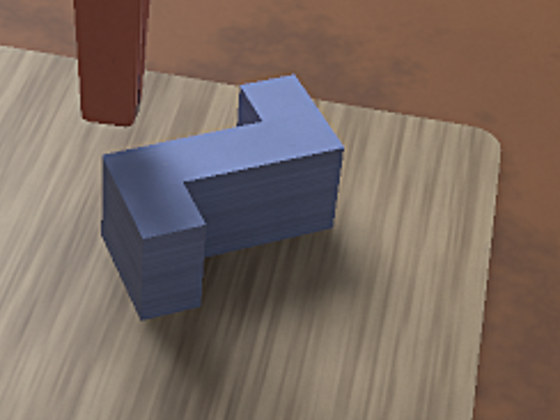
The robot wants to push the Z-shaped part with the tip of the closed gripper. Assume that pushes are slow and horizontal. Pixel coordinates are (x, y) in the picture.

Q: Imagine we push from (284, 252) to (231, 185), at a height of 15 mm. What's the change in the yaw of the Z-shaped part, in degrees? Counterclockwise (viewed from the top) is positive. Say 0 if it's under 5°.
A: 26
